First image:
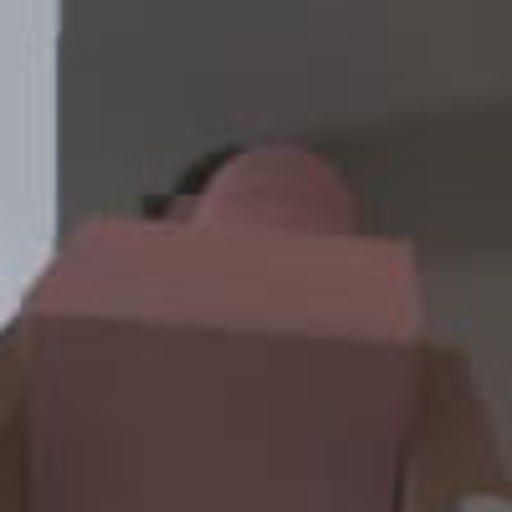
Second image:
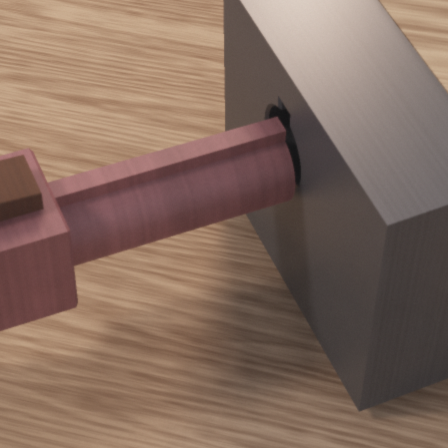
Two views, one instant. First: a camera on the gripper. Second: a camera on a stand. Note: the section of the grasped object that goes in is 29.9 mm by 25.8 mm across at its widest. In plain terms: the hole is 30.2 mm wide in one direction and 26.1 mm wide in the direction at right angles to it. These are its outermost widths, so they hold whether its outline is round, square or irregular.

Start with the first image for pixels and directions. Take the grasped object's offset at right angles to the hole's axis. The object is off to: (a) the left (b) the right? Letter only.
b
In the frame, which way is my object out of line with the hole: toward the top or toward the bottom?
top
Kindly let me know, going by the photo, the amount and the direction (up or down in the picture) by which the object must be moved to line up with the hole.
Down, 1 mm
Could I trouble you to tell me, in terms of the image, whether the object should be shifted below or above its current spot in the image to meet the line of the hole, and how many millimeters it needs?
Below, 1 mm
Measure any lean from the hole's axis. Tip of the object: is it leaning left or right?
Right.
